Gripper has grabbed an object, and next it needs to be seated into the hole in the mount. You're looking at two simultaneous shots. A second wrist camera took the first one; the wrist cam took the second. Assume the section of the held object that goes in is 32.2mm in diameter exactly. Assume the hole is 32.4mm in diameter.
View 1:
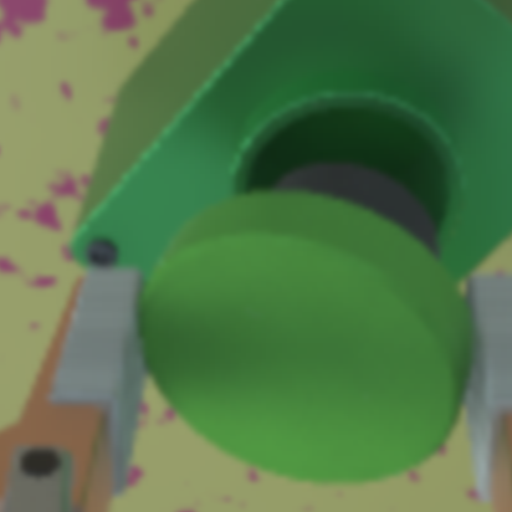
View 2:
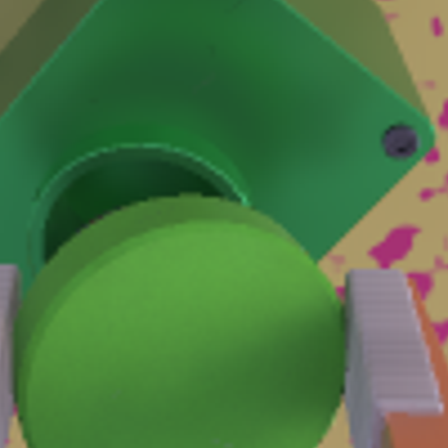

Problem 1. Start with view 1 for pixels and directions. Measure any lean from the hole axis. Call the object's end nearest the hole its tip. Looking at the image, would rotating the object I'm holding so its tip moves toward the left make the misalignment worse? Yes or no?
No
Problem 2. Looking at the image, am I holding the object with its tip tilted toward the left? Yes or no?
No
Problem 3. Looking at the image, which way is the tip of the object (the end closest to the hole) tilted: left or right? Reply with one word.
right
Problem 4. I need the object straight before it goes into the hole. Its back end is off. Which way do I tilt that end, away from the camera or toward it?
Toward the camera.
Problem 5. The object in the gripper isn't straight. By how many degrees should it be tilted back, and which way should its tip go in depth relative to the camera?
5°, tip away from the camera
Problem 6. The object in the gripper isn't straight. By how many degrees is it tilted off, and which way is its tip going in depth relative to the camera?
5°, tip toward the camera
